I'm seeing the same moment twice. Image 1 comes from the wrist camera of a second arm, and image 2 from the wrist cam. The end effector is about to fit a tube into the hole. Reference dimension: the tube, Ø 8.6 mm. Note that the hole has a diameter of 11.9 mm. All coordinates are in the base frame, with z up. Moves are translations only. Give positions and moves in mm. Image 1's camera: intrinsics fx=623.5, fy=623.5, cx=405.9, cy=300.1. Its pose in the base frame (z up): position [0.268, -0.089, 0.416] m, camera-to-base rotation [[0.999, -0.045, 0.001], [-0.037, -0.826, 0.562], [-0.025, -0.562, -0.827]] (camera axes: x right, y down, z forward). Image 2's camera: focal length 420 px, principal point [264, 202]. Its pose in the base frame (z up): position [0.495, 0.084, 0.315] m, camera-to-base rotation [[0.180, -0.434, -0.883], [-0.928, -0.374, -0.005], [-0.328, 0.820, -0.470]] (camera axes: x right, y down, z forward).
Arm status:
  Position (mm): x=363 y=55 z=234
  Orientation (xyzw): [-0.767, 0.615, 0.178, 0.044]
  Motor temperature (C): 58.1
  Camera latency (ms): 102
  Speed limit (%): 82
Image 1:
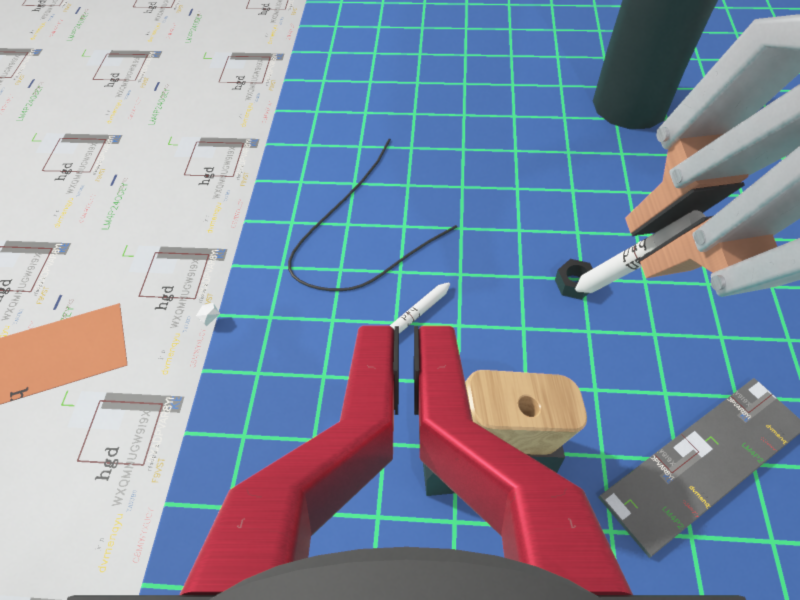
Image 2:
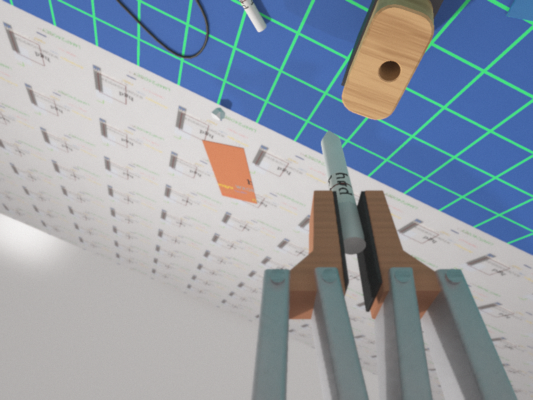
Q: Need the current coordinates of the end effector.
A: x=363 y=55 z=234
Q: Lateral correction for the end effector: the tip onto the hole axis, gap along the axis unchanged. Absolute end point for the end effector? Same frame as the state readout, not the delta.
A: x=370 y=33 z=232
